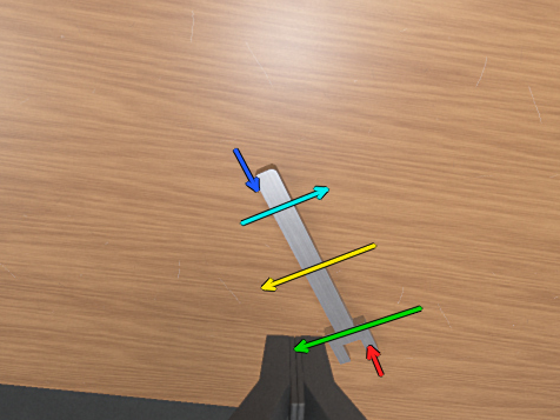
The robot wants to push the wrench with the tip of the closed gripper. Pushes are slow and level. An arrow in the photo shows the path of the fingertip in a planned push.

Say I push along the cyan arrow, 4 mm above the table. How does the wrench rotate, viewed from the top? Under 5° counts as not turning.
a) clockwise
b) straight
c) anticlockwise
a
